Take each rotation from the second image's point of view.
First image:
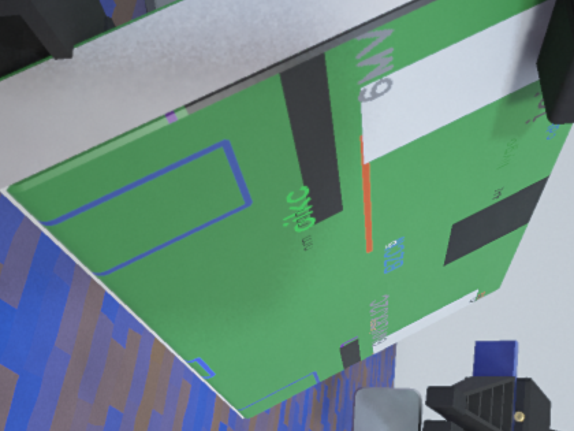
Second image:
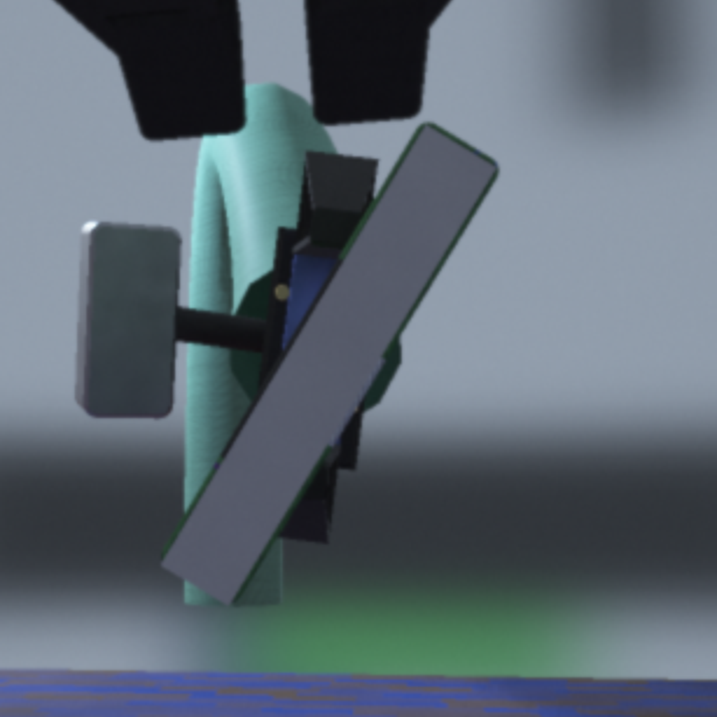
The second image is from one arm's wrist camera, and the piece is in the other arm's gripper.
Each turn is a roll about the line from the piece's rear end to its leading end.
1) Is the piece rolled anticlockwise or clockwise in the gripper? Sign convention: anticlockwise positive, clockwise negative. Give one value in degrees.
-24.0
